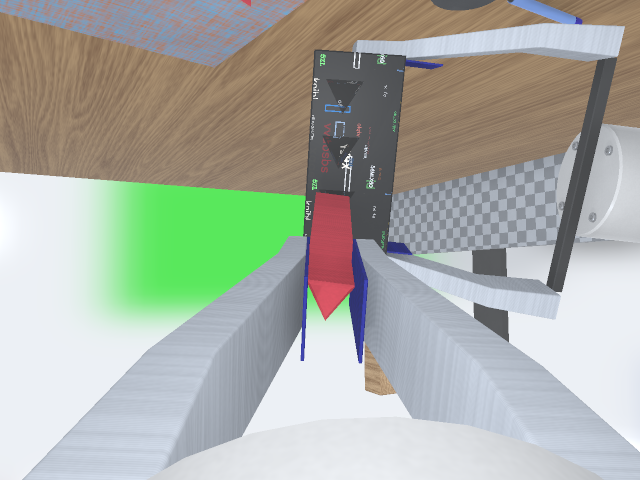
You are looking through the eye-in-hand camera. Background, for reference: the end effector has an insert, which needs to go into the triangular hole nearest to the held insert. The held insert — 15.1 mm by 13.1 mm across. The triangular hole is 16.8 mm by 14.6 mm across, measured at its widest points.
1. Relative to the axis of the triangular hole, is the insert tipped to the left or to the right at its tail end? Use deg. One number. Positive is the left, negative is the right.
+1.0
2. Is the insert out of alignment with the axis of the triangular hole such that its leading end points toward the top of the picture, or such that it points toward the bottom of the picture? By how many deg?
Up, 7.7°
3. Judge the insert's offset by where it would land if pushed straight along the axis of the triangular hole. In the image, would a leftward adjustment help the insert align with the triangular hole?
No
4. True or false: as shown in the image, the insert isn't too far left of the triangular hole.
False
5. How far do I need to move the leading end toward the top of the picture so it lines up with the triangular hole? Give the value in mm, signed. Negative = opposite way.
0
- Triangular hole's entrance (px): (336, 200)
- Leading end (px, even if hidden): (331, 202)
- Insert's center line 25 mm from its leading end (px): (330, 220)
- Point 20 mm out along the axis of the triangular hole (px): (337, 208)
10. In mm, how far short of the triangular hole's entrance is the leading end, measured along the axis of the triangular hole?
Can't tell exactly from nearly end-on: about 0 to 7 mm. A look from the side would help.
